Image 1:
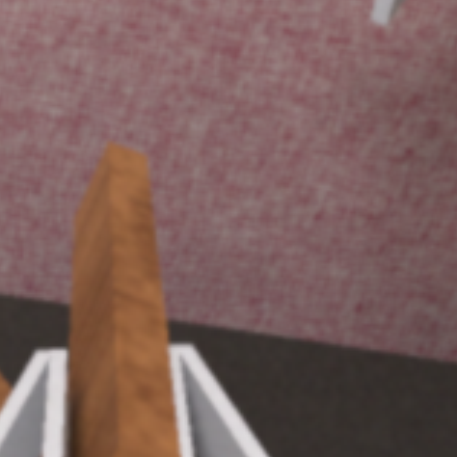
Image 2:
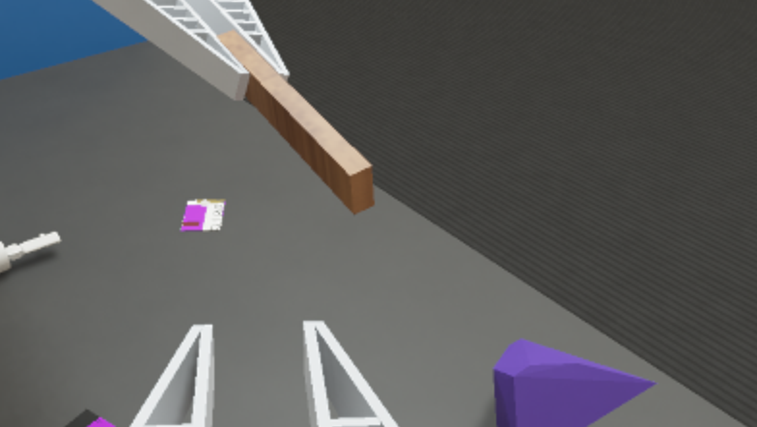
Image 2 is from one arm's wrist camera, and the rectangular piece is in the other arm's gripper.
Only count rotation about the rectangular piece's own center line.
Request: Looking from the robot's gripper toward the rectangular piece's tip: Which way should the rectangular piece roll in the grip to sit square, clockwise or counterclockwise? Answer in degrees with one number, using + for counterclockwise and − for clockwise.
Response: 24.4
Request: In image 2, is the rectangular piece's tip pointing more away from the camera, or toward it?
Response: toward
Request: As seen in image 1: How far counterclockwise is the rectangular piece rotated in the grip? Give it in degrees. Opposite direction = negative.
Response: -24.4
